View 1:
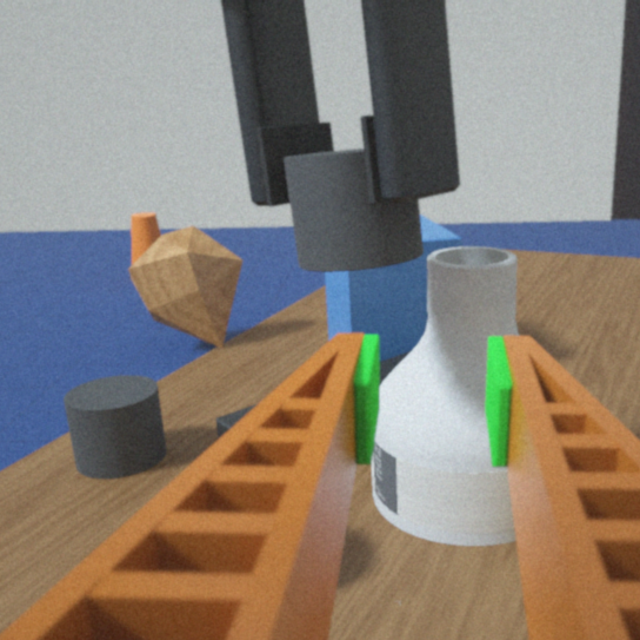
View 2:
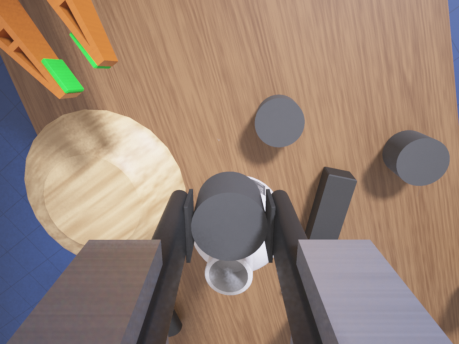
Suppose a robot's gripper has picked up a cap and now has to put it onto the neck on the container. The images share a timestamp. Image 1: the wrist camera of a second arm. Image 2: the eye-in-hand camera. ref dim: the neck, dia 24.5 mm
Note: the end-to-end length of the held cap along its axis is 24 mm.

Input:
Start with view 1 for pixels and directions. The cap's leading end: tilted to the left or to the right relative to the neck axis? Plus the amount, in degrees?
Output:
5° right
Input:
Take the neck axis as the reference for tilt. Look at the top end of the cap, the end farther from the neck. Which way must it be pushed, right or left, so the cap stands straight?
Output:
Right
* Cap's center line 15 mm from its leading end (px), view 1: (353, 192)
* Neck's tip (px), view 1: (472, 256)
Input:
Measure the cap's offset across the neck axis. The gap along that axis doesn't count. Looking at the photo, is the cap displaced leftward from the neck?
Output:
Yes
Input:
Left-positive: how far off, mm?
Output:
27.4 mm
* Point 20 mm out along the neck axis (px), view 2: (223, 303)
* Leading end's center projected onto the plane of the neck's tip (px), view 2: (231, 194)
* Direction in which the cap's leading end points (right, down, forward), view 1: [0.09, 0.96, 0.27]
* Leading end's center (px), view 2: (229, 201)
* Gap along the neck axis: 8.0 mm
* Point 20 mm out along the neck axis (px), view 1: (472, 182)
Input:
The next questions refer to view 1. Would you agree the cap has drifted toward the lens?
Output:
Yes
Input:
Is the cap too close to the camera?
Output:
Yes.
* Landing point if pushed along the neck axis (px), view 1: (363, 293)
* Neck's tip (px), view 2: (228, 275)
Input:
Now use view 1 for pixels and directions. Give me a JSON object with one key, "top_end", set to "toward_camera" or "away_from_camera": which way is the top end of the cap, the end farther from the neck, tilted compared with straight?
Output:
{"top_end": "away_from_camera"}
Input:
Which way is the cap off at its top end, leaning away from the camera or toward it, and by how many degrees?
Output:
Away from the camera, 4°
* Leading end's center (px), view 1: (361, 259)
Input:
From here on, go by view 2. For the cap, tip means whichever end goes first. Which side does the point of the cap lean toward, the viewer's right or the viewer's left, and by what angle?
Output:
The viewer's left, 6°
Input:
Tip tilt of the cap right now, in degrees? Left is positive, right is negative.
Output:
+6°
